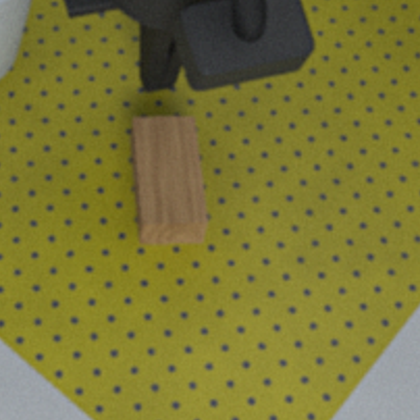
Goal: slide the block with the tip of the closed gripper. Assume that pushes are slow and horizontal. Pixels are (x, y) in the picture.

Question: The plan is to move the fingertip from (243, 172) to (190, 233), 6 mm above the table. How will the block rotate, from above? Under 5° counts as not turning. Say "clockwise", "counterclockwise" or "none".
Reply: clockwise
